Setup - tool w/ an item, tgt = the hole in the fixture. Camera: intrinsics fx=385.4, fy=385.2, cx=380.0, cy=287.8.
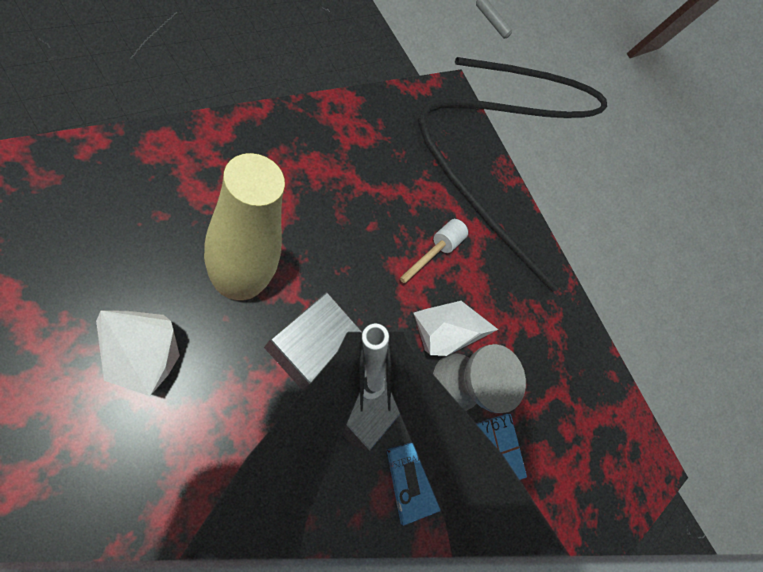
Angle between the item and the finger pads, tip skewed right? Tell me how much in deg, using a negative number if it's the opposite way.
0.0
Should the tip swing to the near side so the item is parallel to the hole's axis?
yes
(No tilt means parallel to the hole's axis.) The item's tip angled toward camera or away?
away
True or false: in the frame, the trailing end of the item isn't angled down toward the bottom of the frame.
True
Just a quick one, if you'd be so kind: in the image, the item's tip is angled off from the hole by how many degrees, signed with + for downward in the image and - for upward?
+9.3°
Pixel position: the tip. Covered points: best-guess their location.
x=375, y=383
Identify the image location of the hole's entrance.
x=371, y=383
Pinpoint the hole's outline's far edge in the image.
x=379, y=382
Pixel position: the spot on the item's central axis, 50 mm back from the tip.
x=375, y=361
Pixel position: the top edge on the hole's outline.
x=370, y=374
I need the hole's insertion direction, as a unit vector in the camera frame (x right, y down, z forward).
[-0.37, 0.27, 0.89]
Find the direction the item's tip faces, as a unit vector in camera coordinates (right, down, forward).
[-0.01, 0.39, 0.92]
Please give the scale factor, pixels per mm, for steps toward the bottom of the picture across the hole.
2.1
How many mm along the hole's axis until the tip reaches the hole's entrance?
4 mm
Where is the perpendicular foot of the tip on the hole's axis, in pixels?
x=374, y=383
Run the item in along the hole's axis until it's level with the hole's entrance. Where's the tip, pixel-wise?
x=372, y=384
